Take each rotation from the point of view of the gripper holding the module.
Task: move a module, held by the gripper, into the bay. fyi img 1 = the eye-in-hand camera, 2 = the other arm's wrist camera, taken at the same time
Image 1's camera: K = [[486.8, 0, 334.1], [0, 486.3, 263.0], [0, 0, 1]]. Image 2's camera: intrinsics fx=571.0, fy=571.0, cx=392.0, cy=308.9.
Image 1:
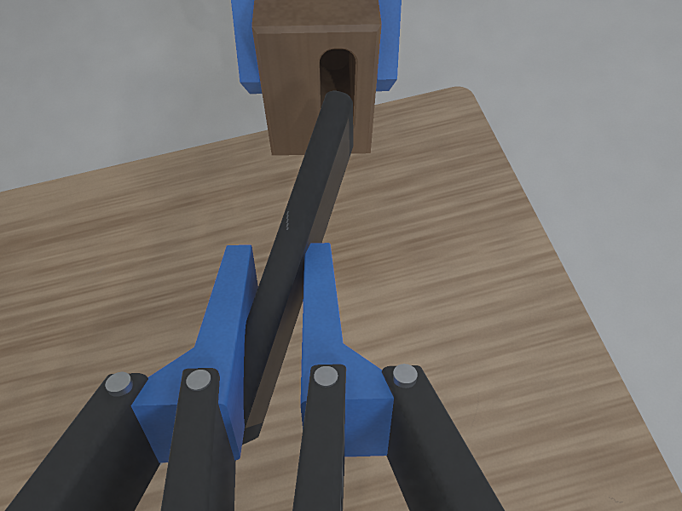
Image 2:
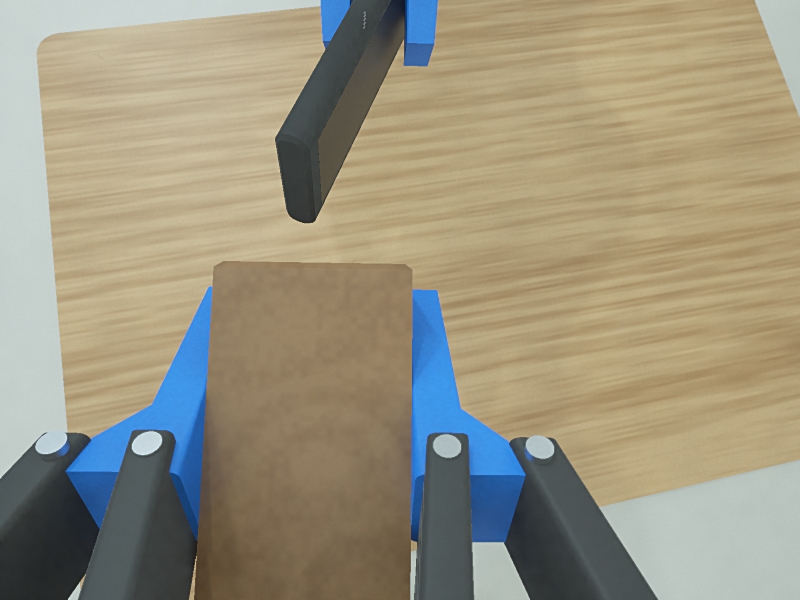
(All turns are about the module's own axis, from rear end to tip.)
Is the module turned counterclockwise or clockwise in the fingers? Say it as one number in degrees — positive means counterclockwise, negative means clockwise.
2.9
